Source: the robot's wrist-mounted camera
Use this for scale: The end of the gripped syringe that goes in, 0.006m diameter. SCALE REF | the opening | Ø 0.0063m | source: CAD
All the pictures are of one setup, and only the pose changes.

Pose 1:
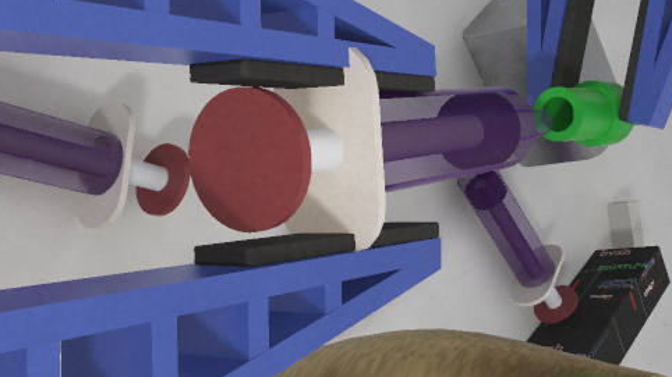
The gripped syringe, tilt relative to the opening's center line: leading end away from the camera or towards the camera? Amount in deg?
Away, 1°

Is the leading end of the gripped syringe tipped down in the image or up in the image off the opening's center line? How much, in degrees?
Up, 2°

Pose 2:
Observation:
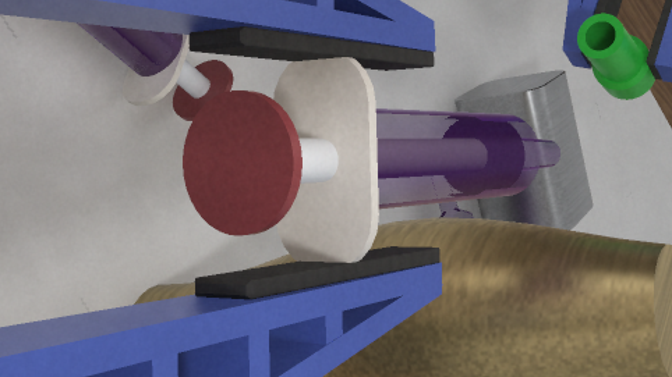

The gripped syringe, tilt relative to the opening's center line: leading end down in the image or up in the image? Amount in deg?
Up, 14°

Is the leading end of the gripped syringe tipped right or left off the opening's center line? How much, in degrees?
Right, 8°

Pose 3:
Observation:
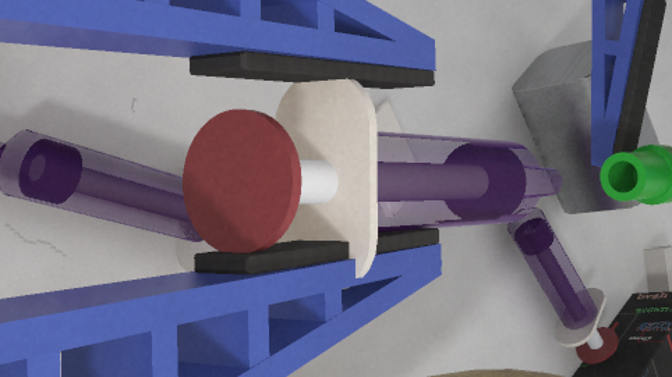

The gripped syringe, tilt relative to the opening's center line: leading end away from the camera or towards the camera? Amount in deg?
0°

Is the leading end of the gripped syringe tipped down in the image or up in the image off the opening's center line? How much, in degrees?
Down, 2°

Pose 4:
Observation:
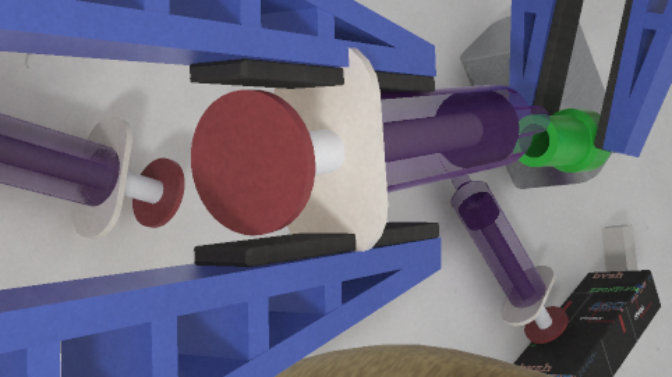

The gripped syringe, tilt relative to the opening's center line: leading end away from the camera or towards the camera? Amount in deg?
Away, 3°

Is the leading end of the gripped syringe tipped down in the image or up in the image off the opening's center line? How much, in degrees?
Up, 4°
